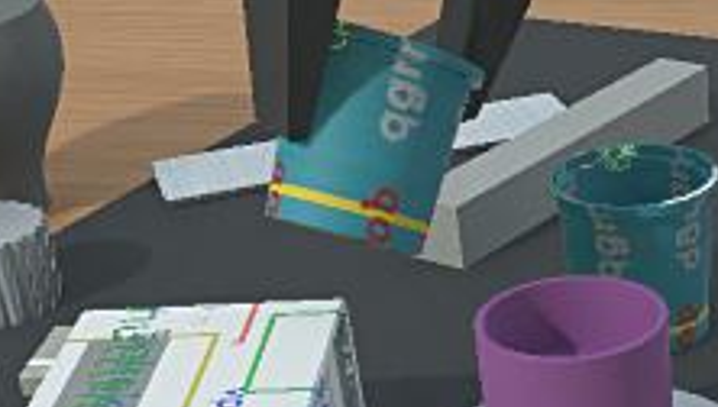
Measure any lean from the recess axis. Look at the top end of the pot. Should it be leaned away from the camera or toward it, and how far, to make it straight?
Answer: Toward the camera, 25 degrees
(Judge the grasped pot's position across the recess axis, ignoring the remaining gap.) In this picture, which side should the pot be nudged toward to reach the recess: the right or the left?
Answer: It should be nudged toward the right.
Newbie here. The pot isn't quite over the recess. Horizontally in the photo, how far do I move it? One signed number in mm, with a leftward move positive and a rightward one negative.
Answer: -33 mm
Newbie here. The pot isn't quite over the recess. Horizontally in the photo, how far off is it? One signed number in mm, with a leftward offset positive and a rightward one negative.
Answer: +33 mm
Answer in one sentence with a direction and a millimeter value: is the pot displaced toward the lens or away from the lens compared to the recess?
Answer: It is displaced 24 mm away from the lens.
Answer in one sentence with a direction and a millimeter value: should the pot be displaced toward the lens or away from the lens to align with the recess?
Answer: It should be displaced 24 mm toward the lens.
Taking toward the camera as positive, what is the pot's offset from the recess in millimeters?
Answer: -24 mm
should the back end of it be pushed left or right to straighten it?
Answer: left
